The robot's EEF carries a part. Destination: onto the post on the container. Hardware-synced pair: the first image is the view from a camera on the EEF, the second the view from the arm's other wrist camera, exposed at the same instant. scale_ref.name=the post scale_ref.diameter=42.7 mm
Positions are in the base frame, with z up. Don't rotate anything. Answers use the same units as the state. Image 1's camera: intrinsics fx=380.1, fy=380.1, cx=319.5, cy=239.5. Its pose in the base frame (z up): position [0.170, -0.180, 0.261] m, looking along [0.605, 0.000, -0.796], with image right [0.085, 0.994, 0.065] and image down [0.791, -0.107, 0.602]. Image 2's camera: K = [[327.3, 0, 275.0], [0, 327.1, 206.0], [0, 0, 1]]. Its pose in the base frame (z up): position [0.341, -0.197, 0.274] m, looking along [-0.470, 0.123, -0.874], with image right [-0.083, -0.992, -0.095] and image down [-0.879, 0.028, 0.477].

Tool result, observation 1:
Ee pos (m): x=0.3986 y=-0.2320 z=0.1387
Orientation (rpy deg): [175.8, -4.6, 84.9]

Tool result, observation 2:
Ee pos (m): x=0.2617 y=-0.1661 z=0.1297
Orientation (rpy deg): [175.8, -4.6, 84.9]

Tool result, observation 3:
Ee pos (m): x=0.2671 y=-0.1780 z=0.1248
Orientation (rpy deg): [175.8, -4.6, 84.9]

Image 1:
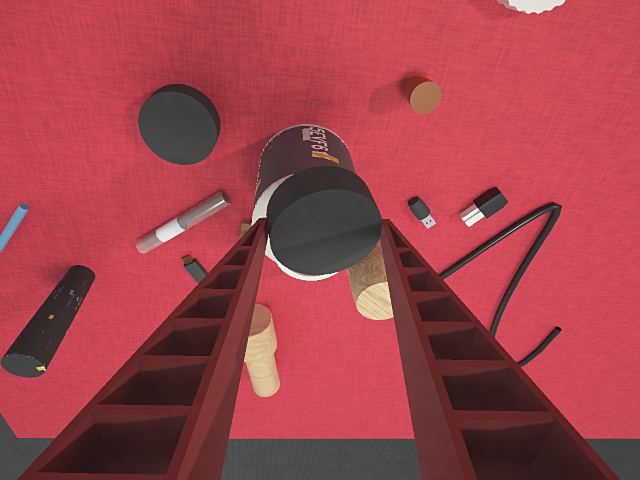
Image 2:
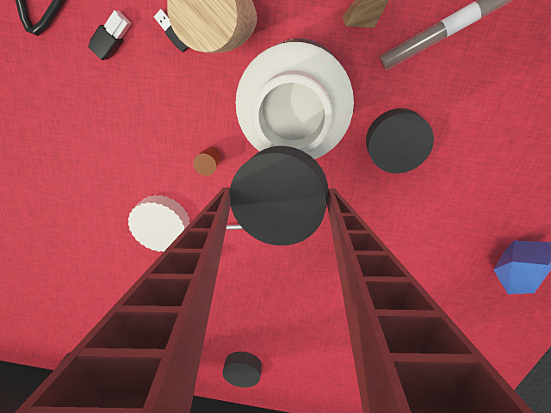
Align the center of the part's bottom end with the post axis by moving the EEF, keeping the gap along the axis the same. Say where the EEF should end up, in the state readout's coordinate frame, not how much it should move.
x=0.3025 y=-0.1840 z=0.1248
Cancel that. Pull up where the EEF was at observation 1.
x=0.3986 y=-0.2320 z=0.1387
